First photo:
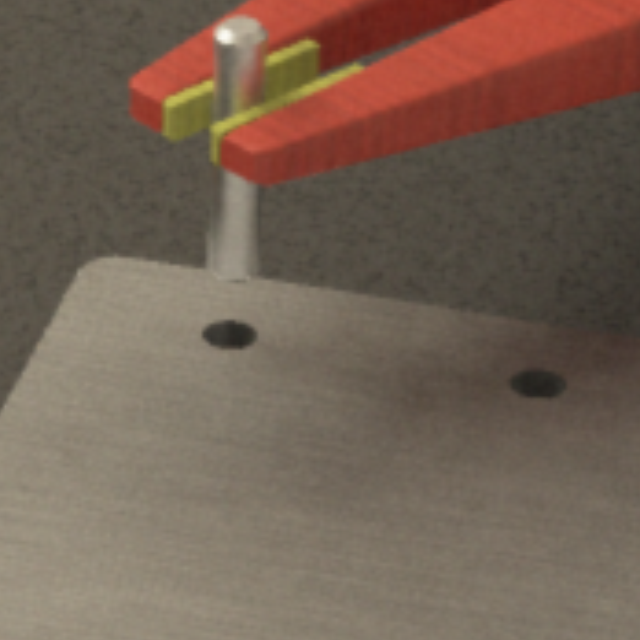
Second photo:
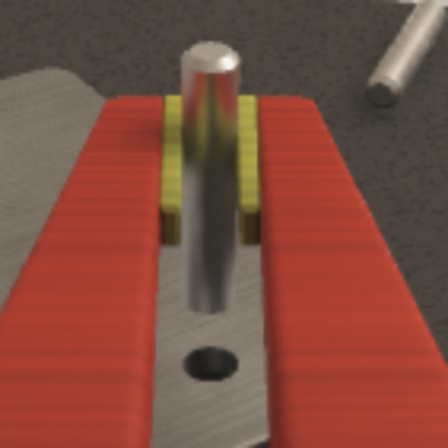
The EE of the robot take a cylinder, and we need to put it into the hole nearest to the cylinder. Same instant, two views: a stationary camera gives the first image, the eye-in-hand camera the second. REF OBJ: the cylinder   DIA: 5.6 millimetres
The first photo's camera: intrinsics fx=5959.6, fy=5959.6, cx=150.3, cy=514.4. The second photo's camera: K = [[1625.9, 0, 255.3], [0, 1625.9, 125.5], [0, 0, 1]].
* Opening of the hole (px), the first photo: x=230, y=334
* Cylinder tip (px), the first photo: x=233, y=273
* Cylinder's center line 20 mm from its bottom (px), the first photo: x=238, y=110
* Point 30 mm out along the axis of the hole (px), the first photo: x=239, y=92
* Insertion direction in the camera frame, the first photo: [-0.02, 0.84, 0.54]
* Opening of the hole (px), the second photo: x=210, y=364
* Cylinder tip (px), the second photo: x=208, y=305
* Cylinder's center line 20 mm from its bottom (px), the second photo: x=209, y=141
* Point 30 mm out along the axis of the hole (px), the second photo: x=210, y=122
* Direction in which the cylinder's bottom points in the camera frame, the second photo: [-0.02, 0.87, 0.50]
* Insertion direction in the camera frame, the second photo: [-0.01, 0.87, 0.50]
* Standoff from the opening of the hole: 7.8 mm
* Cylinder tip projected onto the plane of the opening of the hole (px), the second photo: x=208, y=364
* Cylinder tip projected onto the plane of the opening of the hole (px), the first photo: x=231, y=335
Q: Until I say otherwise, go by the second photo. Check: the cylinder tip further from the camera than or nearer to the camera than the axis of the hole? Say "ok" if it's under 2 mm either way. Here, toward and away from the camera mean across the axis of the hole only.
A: ok
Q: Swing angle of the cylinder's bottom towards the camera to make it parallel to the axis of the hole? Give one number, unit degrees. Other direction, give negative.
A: 0
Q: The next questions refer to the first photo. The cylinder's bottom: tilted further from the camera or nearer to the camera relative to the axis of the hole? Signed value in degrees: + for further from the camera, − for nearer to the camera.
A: 0
